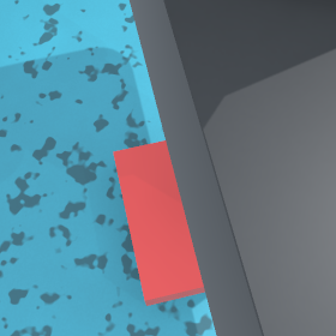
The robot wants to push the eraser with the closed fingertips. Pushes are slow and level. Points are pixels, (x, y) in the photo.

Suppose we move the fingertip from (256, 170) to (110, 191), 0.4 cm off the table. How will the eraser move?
It slides, and turns counterclockwise by about 60° (seen from above).

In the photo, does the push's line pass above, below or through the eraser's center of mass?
Above it

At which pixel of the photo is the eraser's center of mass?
(159, 219)
